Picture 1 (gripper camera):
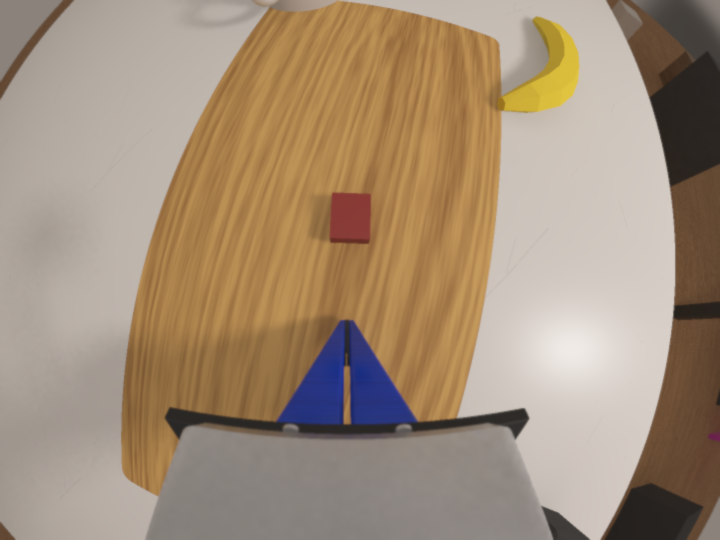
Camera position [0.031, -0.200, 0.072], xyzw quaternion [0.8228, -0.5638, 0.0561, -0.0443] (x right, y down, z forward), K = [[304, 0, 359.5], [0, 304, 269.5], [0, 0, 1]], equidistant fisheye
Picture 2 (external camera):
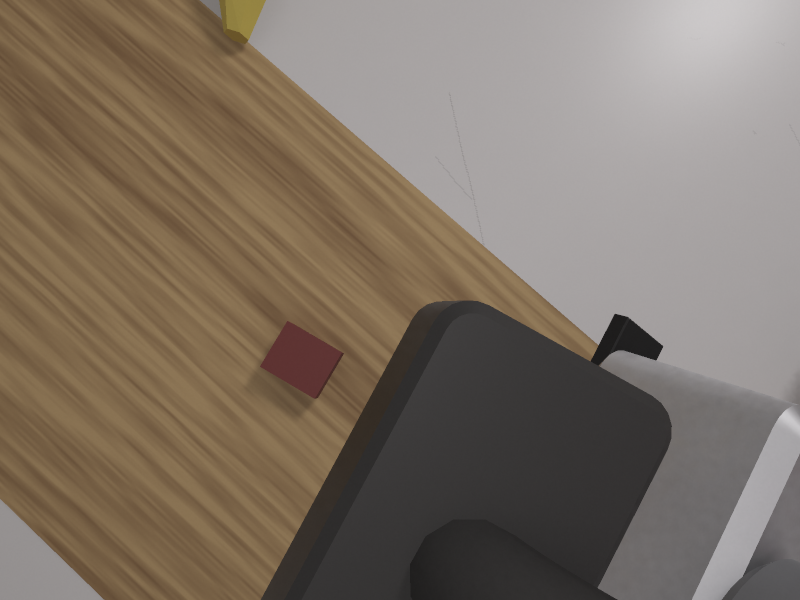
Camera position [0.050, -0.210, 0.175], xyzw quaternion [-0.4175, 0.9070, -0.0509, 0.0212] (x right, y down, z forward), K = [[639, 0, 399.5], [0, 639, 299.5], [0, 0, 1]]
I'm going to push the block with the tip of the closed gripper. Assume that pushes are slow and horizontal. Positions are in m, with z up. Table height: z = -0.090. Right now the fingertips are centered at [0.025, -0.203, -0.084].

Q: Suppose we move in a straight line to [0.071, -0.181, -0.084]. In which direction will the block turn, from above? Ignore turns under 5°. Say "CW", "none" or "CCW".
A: CW

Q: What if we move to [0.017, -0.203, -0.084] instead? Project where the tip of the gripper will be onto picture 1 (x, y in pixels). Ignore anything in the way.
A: [341, 338]
